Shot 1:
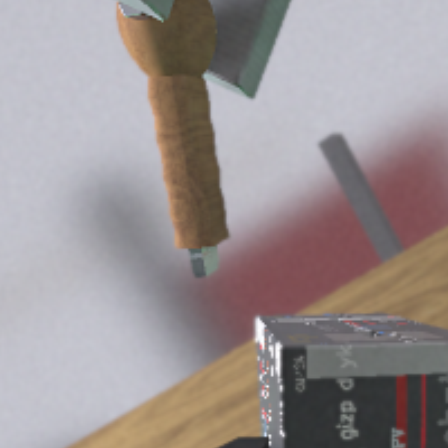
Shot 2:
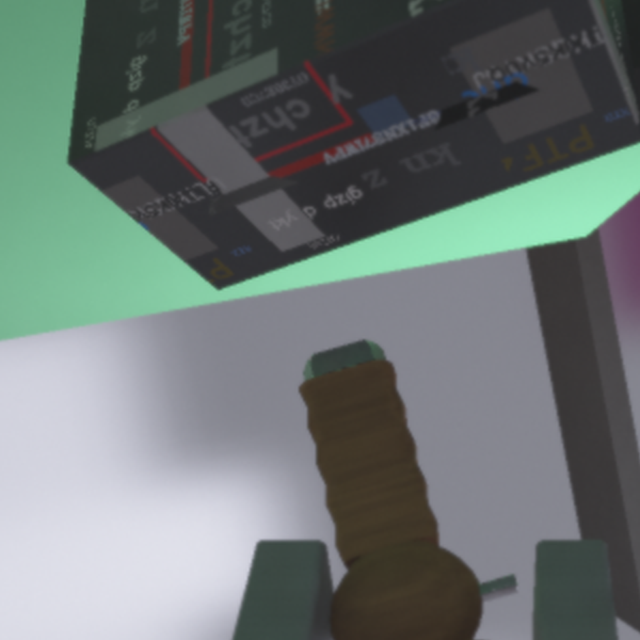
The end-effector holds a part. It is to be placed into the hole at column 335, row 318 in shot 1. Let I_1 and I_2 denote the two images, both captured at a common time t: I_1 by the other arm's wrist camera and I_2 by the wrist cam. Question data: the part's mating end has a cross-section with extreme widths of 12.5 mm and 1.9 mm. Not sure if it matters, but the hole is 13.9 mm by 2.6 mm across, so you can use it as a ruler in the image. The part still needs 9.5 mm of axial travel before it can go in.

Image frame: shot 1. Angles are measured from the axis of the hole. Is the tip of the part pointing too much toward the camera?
No
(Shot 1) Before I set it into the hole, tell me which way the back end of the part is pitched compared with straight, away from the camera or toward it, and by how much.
Toward the camera by 10°
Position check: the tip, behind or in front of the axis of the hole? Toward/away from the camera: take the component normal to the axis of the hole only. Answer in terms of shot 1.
in front
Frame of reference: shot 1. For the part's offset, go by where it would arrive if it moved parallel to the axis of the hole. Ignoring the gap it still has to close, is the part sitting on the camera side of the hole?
Yes
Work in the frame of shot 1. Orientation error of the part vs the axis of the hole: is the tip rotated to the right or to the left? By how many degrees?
5° right
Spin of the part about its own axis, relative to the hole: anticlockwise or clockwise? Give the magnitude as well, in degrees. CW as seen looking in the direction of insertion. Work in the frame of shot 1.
18° clockwise
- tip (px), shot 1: (208, 272)
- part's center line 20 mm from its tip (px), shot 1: (190, 162)
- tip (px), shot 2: (339, 349)
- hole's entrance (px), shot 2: (246, 193)
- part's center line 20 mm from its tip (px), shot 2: (370, 467)
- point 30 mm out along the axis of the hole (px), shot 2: (241, 395)
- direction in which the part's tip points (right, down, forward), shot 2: [-0.27, -0.89, 0.36]
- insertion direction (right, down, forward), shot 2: [-0.08, -0.92, 0.39]
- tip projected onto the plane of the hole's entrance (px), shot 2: (338, 296)
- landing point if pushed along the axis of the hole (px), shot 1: (211, 321)
